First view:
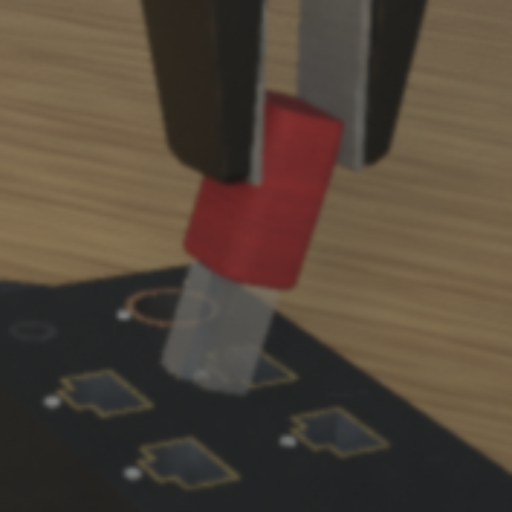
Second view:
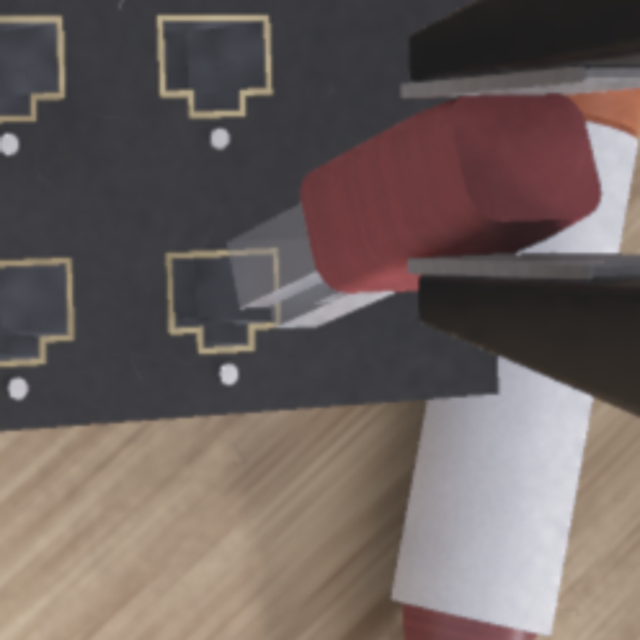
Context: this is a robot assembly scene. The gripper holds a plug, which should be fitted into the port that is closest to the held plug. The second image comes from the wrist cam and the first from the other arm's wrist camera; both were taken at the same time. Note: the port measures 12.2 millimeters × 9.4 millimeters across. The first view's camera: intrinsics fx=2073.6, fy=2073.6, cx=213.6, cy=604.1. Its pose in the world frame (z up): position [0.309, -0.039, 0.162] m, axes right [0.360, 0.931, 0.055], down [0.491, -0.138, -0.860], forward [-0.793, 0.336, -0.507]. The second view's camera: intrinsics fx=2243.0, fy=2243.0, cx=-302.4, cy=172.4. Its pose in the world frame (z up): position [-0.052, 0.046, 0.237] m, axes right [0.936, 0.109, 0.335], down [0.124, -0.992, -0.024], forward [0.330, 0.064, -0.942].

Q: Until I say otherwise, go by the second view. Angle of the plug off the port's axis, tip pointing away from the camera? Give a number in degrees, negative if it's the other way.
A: 2

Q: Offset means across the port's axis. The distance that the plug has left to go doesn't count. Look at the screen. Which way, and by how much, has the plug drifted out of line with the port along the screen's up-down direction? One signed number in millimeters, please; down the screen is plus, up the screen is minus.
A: -2.0 mm

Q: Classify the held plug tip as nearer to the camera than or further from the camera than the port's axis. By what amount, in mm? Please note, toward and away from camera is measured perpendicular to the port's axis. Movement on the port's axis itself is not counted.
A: 1.1 mm nearer

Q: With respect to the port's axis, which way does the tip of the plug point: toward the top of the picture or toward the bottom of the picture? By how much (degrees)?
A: 16 deg down

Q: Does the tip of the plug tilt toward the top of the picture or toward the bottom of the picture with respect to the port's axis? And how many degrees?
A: 16 deg down
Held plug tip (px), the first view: (203, 376)
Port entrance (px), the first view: (189, 463)
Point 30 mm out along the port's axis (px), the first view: (200, 253)
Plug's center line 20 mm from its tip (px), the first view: (248, 233)
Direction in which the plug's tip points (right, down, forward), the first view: [-0.29, 0.89, 0.36]
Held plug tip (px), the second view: (283, 273)
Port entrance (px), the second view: (223, 290)
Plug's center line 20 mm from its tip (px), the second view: (403, 214)
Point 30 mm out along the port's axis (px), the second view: (407, 299)
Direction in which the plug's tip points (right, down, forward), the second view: [-0.31, 0.30, 0.90]
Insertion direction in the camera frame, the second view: [-0.33, 0.02, 0.94]
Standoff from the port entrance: 12.0 mm
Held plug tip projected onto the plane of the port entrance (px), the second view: (215, 271)
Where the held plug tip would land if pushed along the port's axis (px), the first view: (199, 457)

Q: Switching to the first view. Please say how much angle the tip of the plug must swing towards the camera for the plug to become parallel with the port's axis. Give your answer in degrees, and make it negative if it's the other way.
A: -9

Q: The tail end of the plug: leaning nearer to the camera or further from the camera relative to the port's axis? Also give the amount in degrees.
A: 9 deg further

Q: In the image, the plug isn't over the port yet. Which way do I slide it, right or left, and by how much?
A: Left, 1.3 mm
